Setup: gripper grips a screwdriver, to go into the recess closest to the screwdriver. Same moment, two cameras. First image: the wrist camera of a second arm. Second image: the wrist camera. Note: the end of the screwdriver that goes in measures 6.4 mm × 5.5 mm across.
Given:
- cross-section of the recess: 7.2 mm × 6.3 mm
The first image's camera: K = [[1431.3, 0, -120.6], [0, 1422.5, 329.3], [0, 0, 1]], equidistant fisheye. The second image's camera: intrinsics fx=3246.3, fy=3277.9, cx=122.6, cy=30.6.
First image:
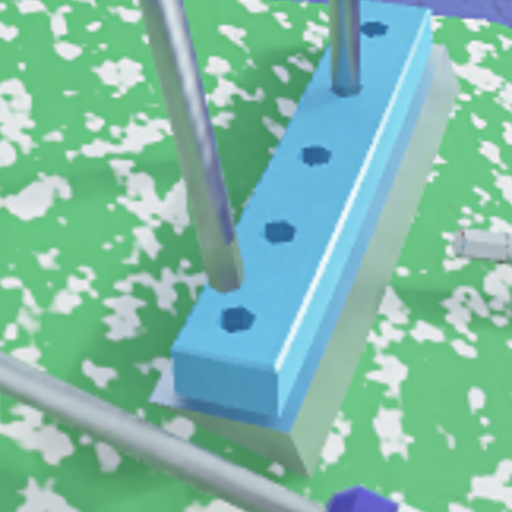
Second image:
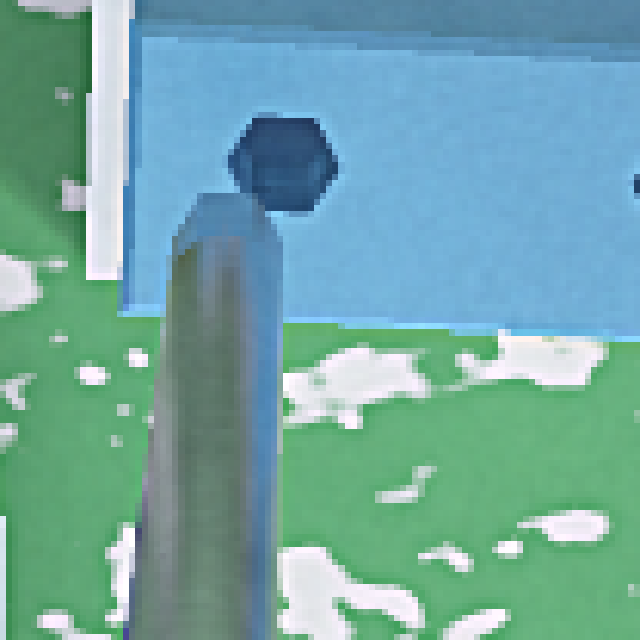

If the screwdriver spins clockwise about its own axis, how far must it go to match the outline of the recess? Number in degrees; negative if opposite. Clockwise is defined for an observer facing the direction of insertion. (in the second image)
2
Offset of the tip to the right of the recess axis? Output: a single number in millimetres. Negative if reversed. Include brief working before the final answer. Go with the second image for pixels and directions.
Tip at (228, 238), recess at (283, 164)
Gap along the axis ≈ 11.0 mm
Pushed straight in, it lands at (232, 164)
Its miss has a component of 50.2 px left
Scale that way ≈ 16.38 px/mm
Offset = 50.2 / 16.38 = 3.1 mm
=> -3.1
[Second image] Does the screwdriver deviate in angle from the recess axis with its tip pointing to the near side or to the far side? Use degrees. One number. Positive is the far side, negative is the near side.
7
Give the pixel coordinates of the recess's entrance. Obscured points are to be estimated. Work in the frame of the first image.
(235, 319)
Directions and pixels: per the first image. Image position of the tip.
(227, 283)
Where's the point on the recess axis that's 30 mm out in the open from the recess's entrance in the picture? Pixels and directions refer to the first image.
(226, 181)
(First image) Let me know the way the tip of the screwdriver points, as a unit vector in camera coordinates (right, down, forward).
[0.32, 0.75, 0.58]
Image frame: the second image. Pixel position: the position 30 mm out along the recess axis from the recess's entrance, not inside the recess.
(277, 388)
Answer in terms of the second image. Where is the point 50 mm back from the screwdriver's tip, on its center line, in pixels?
(205, 574)
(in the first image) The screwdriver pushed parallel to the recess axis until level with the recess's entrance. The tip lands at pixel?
(230, 331)
